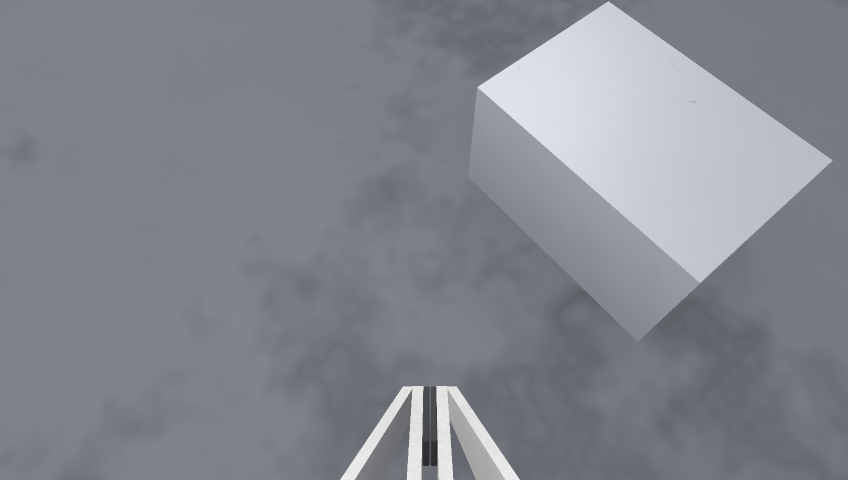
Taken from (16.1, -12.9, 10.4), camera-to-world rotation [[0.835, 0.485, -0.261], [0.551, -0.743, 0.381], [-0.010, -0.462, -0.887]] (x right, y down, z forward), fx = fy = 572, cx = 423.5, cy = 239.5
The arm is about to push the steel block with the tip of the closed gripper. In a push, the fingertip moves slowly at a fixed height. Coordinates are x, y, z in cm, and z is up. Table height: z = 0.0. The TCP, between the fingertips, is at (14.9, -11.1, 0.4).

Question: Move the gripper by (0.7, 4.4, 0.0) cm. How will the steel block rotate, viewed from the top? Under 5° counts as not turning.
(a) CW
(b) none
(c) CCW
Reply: b

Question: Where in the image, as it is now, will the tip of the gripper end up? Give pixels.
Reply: (579, 227)
